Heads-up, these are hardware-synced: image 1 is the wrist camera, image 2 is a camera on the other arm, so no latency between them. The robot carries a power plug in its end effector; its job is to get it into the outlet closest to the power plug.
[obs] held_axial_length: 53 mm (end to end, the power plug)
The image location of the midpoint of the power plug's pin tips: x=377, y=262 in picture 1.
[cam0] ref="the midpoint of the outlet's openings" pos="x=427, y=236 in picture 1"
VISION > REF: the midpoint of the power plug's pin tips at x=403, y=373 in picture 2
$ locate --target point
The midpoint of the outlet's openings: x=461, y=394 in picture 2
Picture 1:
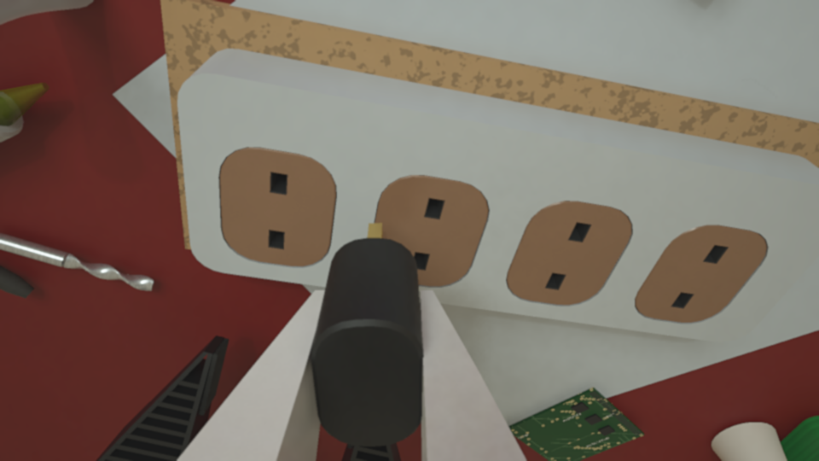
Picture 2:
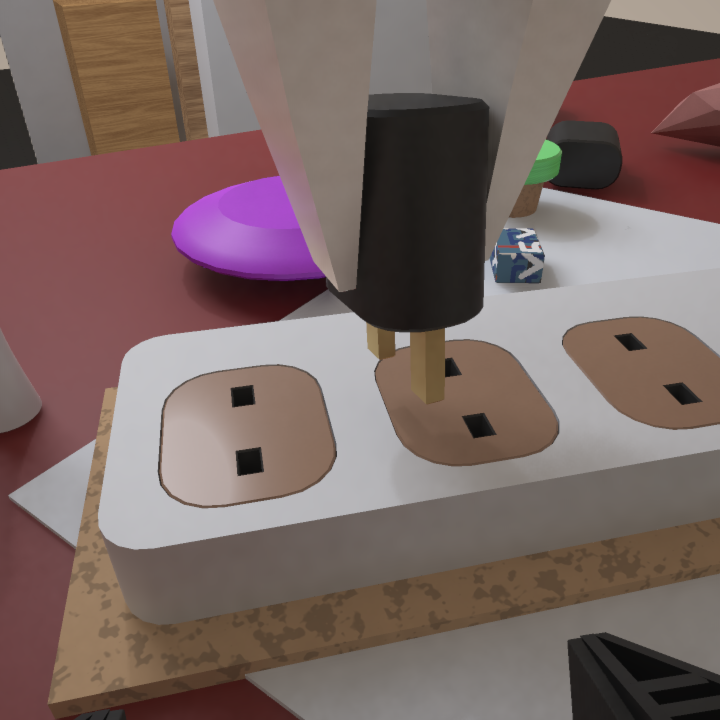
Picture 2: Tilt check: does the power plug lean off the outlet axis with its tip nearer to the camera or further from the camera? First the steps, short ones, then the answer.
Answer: If it were straight, the power plug would be seen about 54° from end-on
It's seen about 63° from end-on
Its rear end leans 63 - 54 = 9° further from the camera, so its tip points nearer to the camera
Final answer: Nearer
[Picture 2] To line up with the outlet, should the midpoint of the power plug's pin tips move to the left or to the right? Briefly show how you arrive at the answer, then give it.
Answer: Tip at x=403, y=373, outlet at x=461, y=394
Gap along the axis ≈ 11.6 mm
Pushed straight in, it lands at x=402, y=417
Its miss has a component of 58.5 px to the left
Scale that way ≈ 4.51 px/mm
Offset = 58.5 / 4.51 = 13.0 mm
Final answer: Right
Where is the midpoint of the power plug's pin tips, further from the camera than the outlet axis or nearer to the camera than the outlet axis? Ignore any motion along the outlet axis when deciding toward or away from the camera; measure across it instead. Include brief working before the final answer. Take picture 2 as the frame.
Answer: Picture 2: tip at x=403, y=373, outlet at x=461, y=394
Picture 1: tip at x=377, y=262, outlet at x=427, y=236
Let g be the gap along the axis, d the offset away from picture 2's camera, and s the offset to the right in picture 2
s ≈ -13.0 mm
In picture 2 it looks 3.2 mm out along the axis: 0.8 g + 0.61 d + 0.03 s = 3.2
In picture 1 it looks 7.7 mm out along the axis: 0.6 g - 0.67 d + 0.43 s = 7.7
Solving: g = 11.7 mm, d = -9.4 mm
Final answer: Nearer
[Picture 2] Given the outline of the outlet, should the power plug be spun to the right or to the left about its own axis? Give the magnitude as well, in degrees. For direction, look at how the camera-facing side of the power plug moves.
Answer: Left, 11 degrees
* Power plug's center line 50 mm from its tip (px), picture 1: x=369, y=379
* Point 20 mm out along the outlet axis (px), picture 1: x=428, y=276
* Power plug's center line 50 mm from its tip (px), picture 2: x=395, y=120
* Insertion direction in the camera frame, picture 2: [0.01, 0.83, 0.56]
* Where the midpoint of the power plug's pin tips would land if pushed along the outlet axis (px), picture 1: x=379, y=240
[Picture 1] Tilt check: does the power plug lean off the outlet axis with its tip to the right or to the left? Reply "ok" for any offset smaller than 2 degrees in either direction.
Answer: ok
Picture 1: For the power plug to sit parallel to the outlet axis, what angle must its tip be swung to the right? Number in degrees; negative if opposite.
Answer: 1
